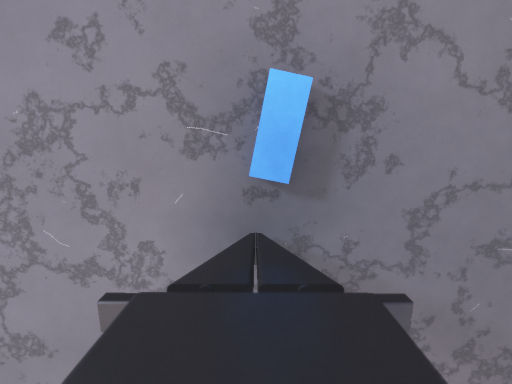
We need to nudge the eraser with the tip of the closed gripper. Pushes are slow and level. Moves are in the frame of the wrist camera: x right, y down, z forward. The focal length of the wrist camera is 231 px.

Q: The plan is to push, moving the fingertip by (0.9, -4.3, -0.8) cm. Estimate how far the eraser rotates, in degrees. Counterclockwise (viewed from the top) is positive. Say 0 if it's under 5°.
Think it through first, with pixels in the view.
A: The push goes from (255, 239) to (270, 171).
In the view, it goes mostly up.
The center of mass is at (278, 129).
The push's line passes through the center of mass.
Pushing up, through the center of mass, slides it with almost no turn.
Answer: 0

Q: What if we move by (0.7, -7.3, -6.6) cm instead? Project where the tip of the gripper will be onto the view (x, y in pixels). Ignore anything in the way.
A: (273, 76)

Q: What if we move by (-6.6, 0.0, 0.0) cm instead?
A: (153, 239)
